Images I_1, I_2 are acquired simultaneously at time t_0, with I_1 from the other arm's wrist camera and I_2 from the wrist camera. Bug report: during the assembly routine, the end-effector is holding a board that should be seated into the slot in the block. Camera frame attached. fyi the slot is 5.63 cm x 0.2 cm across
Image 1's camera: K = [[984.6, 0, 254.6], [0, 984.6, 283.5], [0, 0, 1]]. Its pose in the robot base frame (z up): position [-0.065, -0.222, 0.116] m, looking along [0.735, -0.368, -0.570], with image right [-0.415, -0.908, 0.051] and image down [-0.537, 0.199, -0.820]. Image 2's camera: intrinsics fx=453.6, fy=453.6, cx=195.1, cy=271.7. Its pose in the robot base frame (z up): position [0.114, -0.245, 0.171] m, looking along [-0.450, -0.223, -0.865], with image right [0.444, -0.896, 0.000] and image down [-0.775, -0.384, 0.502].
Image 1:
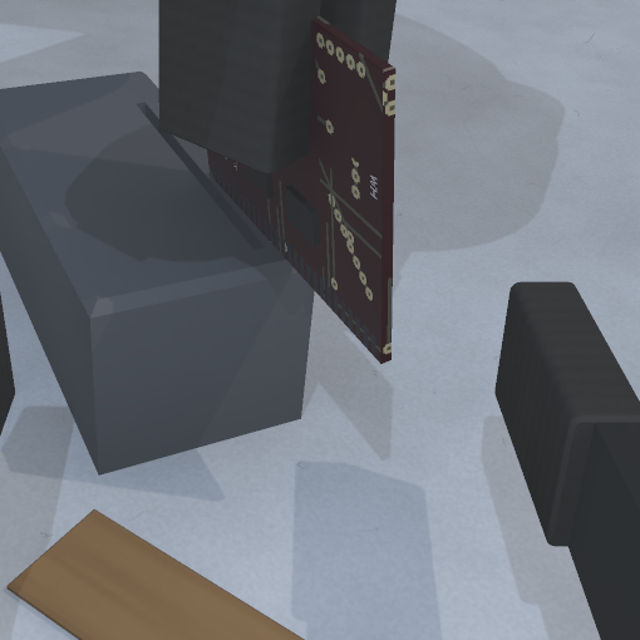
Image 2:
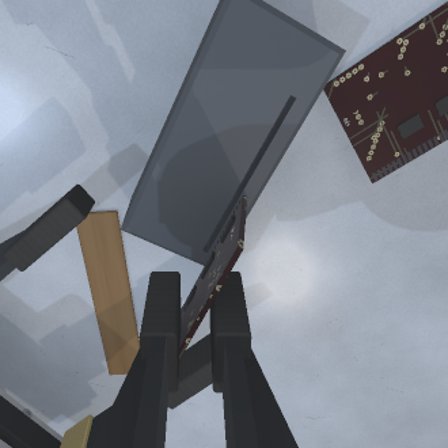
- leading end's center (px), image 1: (288, 256)
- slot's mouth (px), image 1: (192, 167)
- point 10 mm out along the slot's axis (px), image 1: (193, 115)
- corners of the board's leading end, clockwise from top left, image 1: (211, 178), (220, 175), (388, 357), (377, 361)
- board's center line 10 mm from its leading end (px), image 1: (285, 201)
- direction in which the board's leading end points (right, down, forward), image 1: [0.07, 0.78, 0.62]
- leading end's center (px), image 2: (207, 264)
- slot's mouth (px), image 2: (245, 181)
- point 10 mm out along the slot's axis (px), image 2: (248, 192)
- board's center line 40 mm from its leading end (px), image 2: (192, 328)
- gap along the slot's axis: 0.3 mm
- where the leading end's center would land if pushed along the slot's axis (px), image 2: (207, 264)
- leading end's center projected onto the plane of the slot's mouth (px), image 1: (288, 257)
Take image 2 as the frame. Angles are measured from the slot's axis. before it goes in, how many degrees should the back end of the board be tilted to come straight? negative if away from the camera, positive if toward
-5°
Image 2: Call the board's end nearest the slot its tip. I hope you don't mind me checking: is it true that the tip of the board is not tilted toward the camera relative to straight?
Yes
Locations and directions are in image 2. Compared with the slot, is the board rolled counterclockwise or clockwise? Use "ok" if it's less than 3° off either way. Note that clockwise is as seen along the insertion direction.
ok
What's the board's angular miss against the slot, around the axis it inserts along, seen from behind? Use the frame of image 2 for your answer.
2 degrees counterclockwise
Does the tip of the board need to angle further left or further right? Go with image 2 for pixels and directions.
Further left
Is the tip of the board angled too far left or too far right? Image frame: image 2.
Too far right
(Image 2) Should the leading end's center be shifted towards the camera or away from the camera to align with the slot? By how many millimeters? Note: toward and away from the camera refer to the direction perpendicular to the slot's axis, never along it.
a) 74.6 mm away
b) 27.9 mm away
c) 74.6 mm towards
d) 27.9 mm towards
d
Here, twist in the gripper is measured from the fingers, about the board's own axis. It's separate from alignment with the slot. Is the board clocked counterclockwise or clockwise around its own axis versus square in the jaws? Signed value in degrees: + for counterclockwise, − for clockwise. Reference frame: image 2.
-25
